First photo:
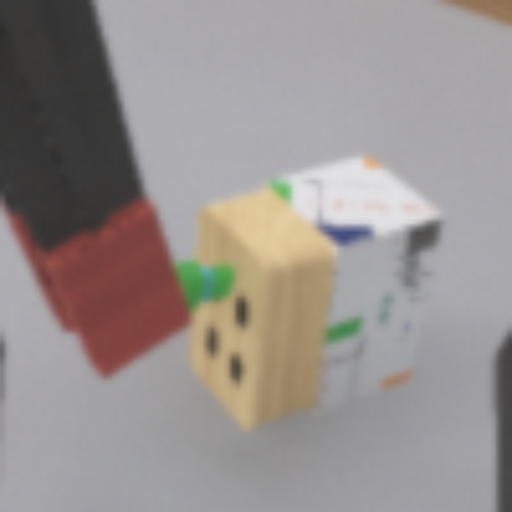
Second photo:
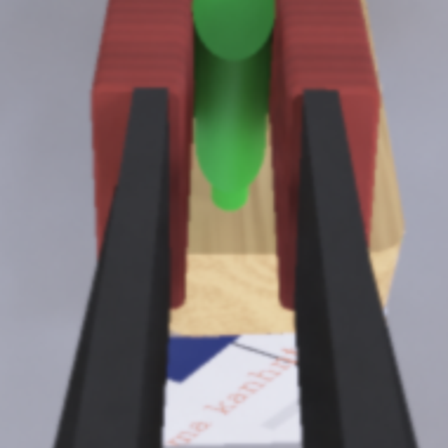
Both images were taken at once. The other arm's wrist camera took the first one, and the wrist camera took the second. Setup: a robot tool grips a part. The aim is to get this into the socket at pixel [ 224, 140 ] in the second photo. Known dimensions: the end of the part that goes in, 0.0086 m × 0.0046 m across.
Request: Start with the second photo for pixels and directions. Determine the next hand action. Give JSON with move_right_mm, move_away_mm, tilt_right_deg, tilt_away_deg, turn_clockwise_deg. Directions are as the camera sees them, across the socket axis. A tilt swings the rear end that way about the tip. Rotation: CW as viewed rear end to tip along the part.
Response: {"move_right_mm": -1.0, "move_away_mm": 10.5, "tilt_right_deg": 2, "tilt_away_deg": 9, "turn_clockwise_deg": -3}
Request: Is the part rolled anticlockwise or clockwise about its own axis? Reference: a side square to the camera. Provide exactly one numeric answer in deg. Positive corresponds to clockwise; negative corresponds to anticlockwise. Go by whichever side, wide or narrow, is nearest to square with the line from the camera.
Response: -1
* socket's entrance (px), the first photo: (241, 312)
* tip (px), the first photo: (227, 280)
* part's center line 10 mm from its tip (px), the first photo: (191, 287)
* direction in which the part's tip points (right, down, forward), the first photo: [0.80, -0.18, 0.57]
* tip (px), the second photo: (229, 181)
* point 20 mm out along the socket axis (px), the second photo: (233, 33)
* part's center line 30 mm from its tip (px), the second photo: (233, 41)
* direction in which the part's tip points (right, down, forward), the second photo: [-0.02, 0.56, 0.83]
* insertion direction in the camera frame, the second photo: [-0.06, 0.68, 0.73]
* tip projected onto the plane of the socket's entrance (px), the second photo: (227, 204)
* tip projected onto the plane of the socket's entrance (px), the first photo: (245, 275)
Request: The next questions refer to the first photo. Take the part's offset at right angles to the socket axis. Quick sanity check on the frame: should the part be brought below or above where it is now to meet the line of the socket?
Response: Below
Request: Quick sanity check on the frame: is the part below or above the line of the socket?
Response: Above
